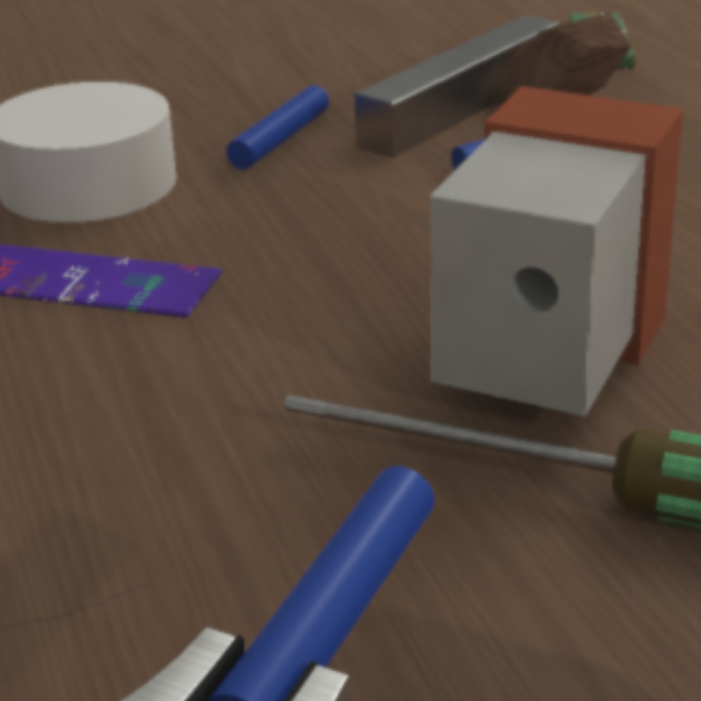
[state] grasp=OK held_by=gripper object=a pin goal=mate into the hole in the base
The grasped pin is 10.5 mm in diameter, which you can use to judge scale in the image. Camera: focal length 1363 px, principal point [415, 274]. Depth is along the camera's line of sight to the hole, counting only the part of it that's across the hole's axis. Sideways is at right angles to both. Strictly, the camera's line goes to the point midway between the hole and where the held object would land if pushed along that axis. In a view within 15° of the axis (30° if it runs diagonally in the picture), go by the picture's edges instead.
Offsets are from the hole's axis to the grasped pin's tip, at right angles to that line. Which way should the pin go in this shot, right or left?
It should go left.
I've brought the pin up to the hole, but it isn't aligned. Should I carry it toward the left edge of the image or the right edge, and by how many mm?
The left edge, 3 mm
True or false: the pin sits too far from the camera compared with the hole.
False
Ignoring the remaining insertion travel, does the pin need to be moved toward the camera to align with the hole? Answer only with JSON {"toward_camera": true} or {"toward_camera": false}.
{"toward_camera": false}
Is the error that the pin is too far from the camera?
No
